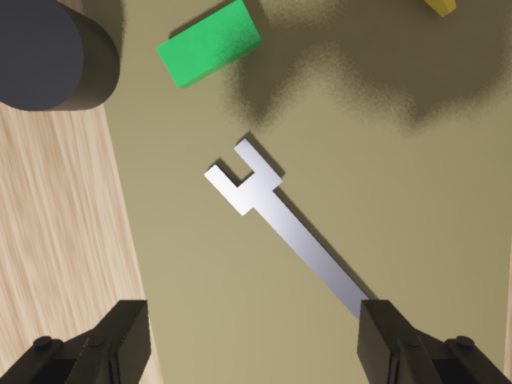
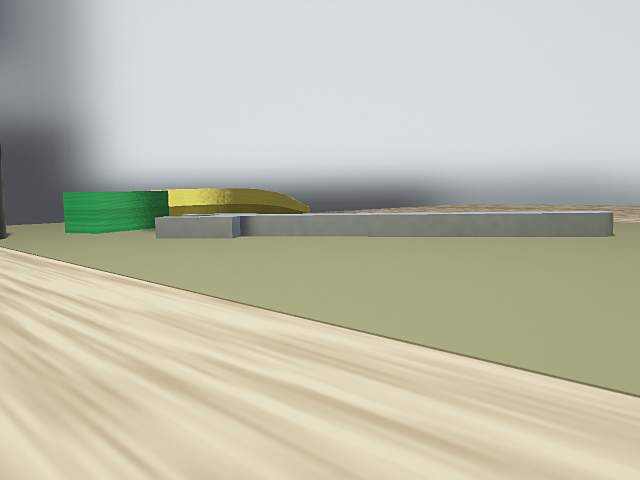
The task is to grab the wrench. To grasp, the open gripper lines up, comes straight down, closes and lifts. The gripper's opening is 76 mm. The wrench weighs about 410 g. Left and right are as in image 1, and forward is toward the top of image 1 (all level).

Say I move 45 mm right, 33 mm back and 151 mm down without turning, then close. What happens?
It's held firmly, and lifts cleanly.

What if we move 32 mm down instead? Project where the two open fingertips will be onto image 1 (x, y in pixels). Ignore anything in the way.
(170, 283) and (338, 283)

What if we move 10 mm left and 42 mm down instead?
(155, 272) and (313, 273)

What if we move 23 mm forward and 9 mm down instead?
(152, 257) and (355, 258)
